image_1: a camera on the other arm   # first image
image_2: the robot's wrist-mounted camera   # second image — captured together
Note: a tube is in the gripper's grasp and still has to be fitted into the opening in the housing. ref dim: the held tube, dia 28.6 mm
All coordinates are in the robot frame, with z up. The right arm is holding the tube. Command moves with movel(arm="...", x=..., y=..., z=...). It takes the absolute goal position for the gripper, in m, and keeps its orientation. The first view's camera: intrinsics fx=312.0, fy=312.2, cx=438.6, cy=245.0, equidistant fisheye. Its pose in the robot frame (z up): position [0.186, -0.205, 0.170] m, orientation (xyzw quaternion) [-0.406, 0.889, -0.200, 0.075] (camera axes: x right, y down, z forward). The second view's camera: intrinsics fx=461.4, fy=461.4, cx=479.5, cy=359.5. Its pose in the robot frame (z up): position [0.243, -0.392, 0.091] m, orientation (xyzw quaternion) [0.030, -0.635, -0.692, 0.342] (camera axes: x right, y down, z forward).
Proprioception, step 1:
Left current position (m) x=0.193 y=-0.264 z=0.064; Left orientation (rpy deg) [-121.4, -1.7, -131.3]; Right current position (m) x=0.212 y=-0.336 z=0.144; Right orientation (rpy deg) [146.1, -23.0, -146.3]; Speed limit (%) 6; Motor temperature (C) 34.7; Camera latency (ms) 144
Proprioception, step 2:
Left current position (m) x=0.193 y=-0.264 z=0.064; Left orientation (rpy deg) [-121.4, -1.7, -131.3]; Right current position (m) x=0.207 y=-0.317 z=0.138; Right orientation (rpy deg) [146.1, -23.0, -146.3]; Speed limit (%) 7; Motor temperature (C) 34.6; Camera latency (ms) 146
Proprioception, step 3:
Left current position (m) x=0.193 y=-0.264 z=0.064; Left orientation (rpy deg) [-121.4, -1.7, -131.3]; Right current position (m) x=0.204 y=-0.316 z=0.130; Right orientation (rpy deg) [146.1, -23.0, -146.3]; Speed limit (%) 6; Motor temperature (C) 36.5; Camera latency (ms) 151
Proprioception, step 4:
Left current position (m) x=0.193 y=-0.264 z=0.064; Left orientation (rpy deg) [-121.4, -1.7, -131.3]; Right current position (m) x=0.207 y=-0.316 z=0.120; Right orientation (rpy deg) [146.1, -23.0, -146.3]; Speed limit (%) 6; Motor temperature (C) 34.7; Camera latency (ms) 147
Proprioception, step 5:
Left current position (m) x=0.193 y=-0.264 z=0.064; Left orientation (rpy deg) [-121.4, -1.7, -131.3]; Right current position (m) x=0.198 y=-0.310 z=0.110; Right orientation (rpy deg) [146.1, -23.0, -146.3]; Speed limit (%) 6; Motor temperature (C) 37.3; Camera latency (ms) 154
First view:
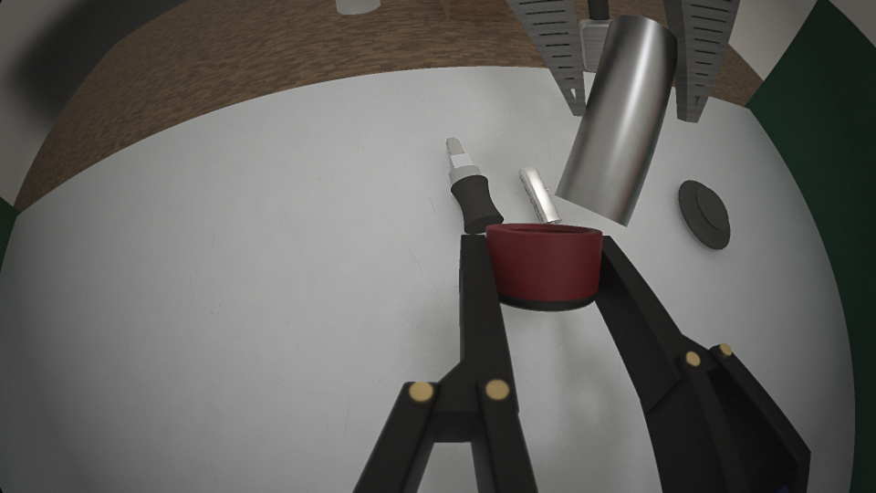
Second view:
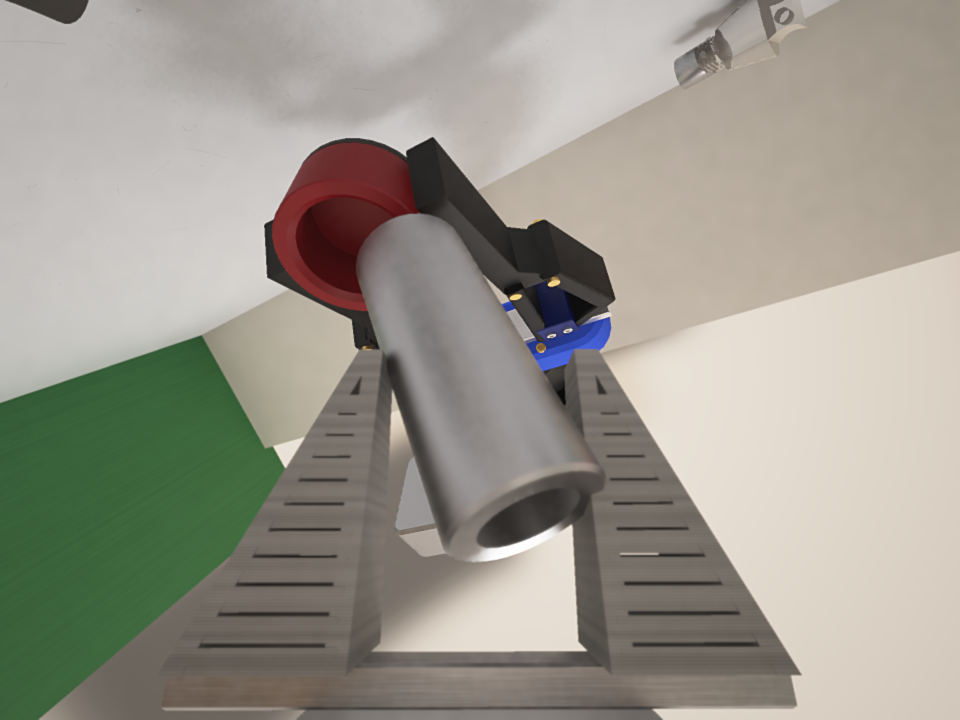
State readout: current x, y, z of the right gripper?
x=0.198 y=-0.310 z=0.110
